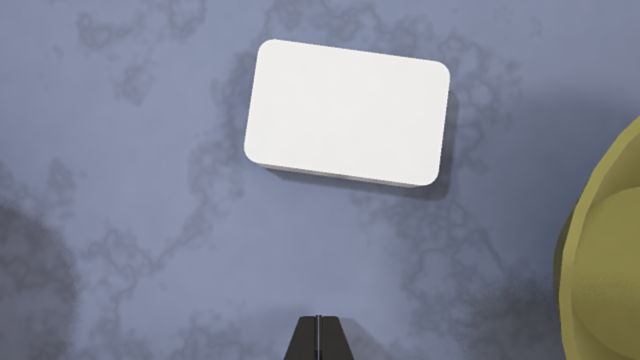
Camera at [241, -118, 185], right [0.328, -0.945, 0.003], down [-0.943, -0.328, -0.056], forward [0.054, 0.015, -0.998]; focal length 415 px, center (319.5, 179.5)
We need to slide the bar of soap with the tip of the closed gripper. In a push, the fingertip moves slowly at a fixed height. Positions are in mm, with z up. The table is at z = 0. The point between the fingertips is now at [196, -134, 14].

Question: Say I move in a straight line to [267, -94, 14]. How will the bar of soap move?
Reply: It slides, and turns clockwise by about 25° (seen from above).
